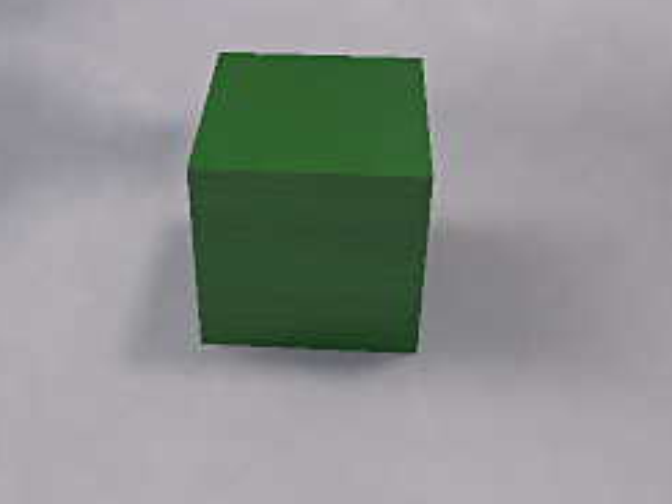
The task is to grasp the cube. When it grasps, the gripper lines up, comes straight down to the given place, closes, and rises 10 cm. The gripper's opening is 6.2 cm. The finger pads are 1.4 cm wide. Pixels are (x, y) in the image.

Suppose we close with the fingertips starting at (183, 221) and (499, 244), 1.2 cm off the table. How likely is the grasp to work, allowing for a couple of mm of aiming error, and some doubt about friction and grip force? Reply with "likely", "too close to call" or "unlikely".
likely
